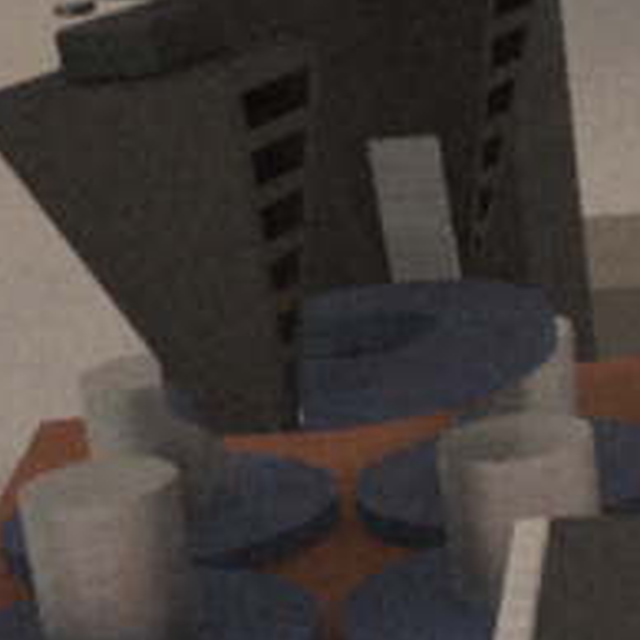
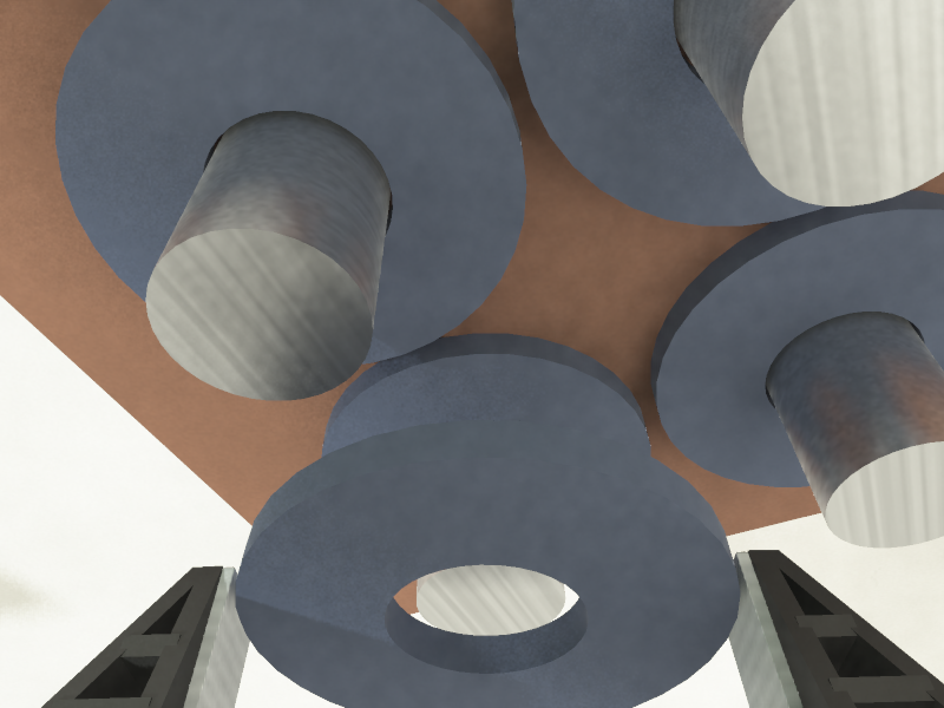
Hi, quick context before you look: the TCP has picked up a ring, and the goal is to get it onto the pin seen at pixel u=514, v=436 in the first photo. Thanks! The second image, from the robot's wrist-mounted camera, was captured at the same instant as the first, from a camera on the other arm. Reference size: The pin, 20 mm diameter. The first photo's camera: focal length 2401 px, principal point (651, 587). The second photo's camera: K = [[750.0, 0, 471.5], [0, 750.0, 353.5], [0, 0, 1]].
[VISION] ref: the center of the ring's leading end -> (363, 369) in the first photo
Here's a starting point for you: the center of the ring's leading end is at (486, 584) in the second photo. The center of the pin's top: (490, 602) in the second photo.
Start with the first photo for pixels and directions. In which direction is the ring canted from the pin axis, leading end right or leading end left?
Right
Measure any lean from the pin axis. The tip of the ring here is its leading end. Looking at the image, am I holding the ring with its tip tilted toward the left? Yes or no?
No
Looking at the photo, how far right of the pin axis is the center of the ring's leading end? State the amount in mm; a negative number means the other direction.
-18.1
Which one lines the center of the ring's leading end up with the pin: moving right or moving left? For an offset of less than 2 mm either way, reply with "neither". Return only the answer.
Right
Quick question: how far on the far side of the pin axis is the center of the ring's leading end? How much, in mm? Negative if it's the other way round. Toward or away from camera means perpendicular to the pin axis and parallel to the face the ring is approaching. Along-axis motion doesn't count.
7.5
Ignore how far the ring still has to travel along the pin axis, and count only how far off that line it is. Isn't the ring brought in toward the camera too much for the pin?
No
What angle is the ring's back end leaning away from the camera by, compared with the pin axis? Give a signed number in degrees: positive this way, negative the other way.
-1
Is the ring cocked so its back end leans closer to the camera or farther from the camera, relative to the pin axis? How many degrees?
Closer, 1 degree
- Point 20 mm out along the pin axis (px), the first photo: (496, 284)
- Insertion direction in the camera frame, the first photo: [0.09, 0.93, 0.36]
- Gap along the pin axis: 9.1 mm
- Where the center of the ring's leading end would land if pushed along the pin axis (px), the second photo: (483, 514)
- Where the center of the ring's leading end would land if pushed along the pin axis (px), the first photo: (373, 436)
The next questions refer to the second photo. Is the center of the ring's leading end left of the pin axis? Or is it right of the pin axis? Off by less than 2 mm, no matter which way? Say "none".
none
